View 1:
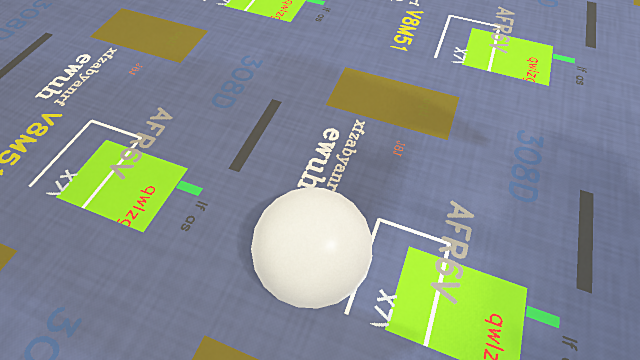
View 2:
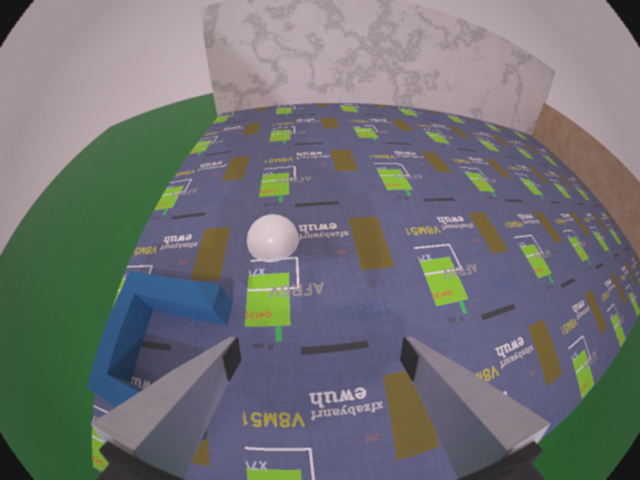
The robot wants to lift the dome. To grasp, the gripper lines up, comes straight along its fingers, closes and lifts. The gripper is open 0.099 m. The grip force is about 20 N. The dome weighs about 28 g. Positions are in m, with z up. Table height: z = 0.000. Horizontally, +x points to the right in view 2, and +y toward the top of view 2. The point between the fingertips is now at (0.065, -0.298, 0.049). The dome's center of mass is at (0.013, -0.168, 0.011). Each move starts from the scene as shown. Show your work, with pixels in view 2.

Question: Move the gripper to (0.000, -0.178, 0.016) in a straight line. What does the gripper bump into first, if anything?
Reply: Path of the gripper's tip: (320, 353) to (256, 238)
Height above the table: 0.049 m to 0.016 m
After 0.057 m, a finger hits the U-shaped block at (214, 303).
Answer: The U-shaped block

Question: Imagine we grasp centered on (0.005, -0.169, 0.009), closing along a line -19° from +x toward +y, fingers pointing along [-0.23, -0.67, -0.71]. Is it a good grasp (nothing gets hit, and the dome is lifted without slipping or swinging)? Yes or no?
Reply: Open fingertips: (227, 225) and (307, 247)
Their height above the table: 0.009 m
Way in: clear.
The fingers overlap it by 0.024 m from their tips.
Width at the pads: 0.055 m
Once gripped, the pads press on it about 15° from head-on.
Weight: about 28 g
Center of mass: (271, 234)
The pads can hold that.
Answer: Yes

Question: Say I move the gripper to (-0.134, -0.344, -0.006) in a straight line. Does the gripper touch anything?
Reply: Path of the gripper's tip: (320, 353) to (119, 379)
Height above the table: 0.049 m to -0.006 m
After 0.096 m, a finger hits the U-shaped block at (125, 384).
Answer: Yes.
